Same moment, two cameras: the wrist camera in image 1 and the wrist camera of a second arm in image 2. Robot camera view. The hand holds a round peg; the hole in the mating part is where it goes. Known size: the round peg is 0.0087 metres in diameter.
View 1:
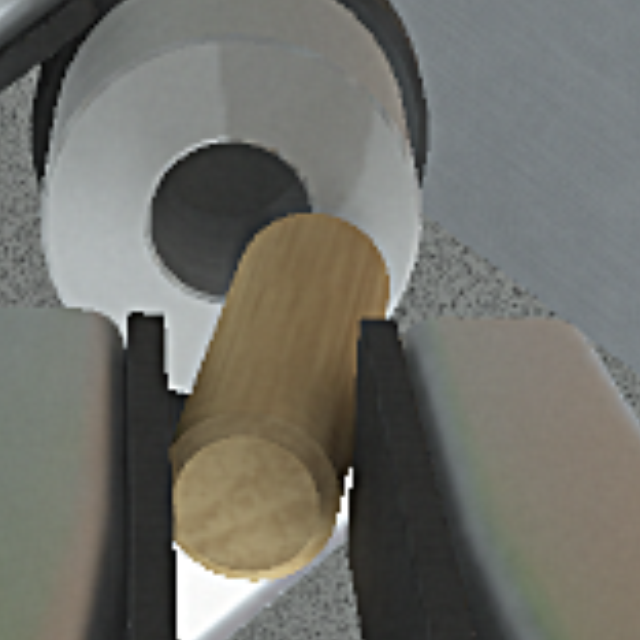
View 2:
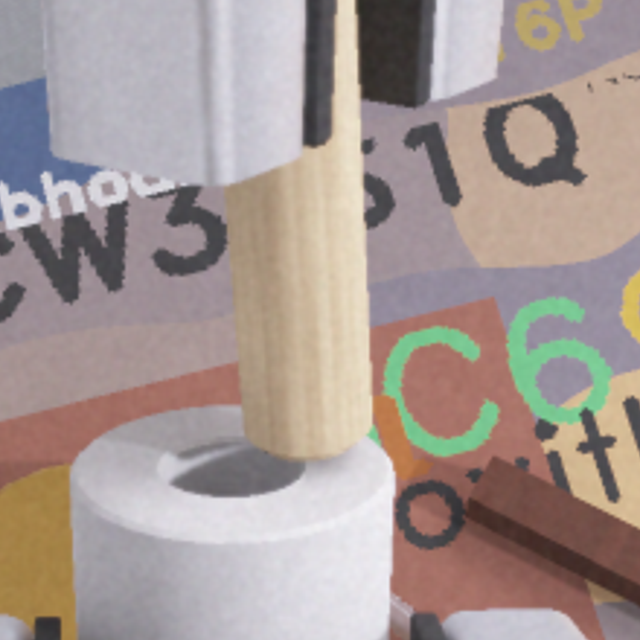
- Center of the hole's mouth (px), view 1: [230, 222]
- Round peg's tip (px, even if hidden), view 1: [314, 281]
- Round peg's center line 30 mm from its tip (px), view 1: [254, 478]
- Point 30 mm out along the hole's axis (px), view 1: [233, 413]
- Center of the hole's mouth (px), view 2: [231, 466]
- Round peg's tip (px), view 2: [308, 435]
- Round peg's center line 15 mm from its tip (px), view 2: [295, 230]
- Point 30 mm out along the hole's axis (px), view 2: [229, 9]
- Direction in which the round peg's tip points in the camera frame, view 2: [0.10, 0.80, 0.59]
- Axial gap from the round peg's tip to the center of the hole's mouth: 1.1 mm
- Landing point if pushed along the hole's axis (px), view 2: [308, 451]
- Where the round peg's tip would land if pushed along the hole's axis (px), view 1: [314, 274]
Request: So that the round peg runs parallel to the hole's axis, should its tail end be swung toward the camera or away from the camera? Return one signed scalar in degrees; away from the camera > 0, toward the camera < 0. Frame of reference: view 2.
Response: 6
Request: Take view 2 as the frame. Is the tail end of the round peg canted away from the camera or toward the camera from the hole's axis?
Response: Toward
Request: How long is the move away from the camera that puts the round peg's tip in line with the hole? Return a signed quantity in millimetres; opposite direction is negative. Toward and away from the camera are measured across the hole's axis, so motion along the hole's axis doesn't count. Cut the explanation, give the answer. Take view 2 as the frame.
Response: -2.4
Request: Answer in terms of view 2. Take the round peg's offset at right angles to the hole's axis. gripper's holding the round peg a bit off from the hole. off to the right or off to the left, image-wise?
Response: to the right
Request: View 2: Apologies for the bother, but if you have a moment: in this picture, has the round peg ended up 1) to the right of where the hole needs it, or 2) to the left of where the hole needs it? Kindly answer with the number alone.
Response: 1
